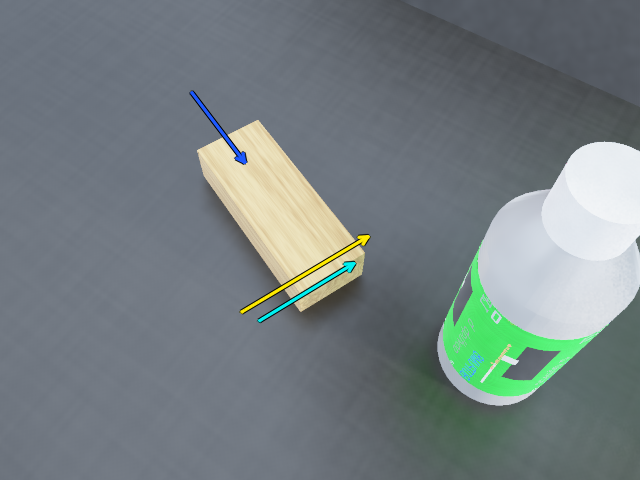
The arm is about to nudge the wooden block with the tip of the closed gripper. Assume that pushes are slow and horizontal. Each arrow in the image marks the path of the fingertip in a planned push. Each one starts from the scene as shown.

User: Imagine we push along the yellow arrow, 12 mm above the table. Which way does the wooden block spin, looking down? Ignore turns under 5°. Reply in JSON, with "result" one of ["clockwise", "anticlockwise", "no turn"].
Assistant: {"result": "anticlockwise"}

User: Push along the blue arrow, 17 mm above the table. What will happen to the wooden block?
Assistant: It slides along with almost no turn.
